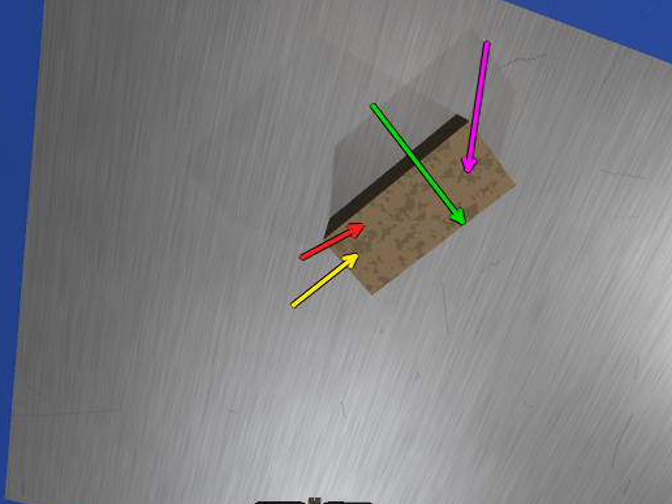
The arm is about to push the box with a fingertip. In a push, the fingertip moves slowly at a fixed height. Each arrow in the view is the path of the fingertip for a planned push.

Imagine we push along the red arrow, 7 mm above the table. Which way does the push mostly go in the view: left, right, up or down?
right

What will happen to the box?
It slides along with almost no turn.
